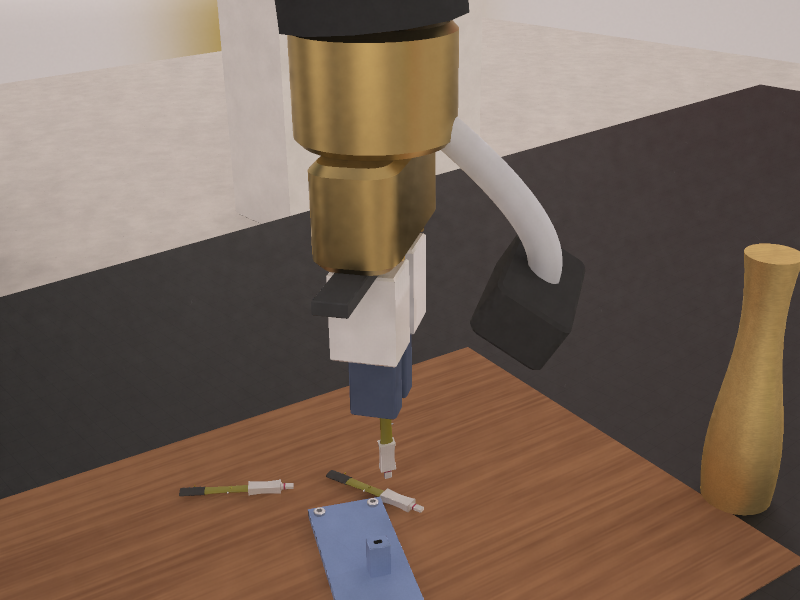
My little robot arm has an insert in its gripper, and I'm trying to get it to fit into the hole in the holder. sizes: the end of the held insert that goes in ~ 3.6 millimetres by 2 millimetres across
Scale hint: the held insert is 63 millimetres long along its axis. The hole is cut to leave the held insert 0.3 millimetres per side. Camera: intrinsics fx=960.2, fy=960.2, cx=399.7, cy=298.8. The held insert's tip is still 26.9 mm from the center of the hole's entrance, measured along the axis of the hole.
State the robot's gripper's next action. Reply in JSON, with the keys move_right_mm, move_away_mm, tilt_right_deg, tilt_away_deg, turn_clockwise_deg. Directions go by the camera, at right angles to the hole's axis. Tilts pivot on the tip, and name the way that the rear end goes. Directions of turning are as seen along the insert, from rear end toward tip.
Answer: {"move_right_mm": -5.7, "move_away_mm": -15.4, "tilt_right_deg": 1, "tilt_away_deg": 15, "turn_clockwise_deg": 0}

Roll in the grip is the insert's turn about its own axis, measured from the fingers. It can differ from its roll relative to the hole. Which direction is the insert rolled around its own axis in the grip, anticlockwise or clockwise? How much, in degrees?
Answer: Hard to tell from this view: probably between 19° anticlockwise and 68° anticlockwise. A closer look or another angle would help.

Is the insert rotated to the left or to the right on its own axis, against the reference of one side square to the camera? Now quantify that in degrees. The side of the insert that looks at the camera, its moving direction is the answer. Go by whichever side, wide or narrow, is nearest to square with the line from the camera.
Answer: Unclear from this view: somewhere between 5° right and 54° right. A closer look or another angle would help.
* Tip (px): [388, 476]
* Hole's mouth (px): [378, 541]
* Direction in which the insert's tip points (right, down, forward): [0.02, 0.77, 0.64]
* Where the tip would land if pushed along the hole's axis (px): [388, 521]
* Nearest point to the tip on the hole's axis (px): [376, 496]
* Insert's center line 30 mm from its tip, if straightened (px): [386, 424]
